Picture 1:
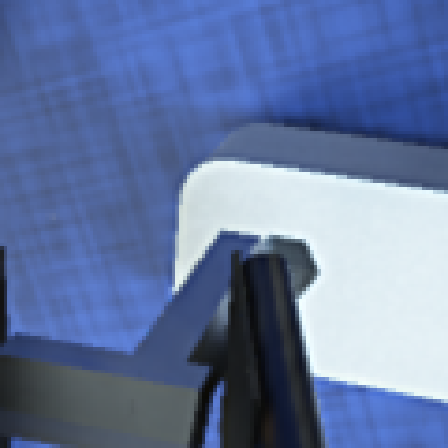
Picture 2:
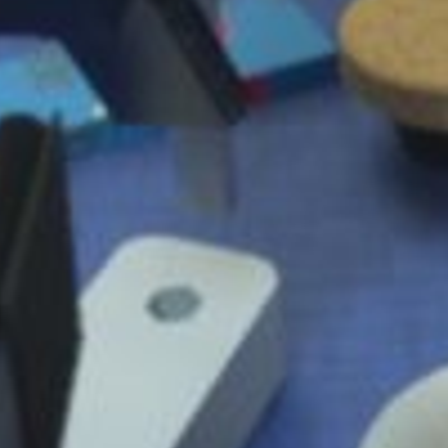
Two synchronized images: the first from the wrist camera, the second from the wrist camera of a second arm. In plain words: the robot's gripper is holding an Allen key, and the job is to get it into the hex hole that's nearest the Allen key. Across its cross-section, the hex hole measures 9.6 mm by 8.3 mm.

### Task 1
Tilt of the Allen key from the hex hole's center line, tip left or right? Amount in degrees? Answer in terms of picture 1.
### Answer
3° left
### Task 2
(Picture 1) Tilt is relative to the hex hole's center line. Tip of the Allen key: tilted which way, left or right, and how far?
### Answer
3° to the left
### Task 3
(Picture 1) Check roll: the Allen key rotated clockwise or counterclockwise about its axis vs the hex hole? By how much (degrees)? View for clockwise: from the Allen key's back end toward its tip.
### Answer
0°
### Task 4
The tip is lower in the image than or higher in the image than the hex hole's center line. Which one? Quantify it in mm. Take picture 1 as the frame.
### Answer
7.5 mm higher
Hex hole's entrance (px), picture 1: (284, 267)
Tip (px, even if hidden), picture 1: (238, 263)
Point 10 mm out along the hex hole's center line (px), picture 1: (266, 296)
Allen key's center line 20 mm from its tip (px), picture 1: (197, 331)
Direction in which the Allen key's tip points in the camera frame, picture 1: [0.27, -0.36, 0.89]
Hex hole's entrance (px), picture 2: (173, 304)
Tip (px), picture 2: (209, 207)
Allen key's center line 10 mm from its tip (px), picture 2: (202, 153)
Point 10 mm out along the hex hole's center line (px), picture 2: (165, 253)
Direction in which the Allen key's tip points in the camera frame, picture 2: [0.03, 0.77, 0.64]
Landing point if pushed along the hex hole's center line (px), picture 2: (222, 307)
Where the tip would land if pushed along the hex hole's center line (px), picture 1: (276, 210)
